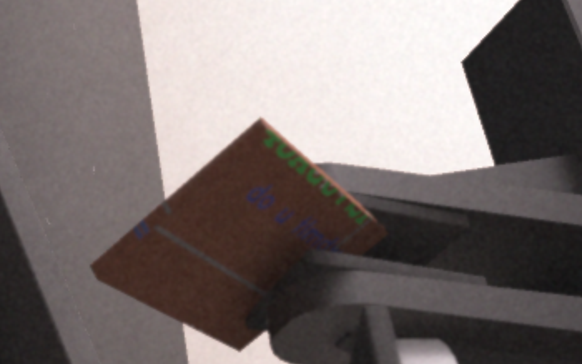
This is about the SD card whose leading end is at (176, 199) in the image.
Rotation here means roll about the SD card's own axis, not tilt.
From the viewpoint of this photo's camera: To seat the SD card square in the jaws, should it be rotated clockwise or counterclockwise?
clockwise

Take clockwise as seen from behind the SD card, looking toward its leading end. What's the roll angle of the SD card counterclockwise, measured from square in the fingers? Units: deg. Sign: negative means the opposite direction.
-20

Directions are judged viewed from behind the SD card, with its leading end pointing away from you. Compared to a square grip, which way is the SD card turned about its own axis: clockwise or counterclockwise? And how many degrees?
clockwise, 20 deg

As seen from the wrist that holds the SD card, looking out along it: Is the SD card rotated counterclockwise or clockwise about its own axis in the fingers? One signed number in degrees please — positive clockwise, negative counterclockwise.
20
